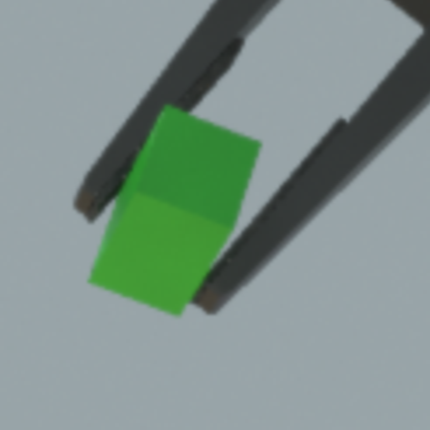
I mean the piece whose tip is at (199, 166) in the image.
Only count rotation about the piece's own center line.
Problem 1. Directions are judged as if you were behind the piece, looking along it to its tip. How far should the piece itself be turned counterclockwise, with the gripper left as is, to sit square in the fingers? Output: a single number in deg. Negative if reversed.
+20
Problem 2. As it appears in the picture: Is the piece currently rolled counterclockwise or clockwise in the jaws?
Counterclockwise
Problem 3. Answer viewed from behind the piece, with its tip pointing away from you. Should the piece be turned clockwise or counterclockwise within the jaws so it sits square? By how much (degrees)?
Counterclockwise, 20 deg
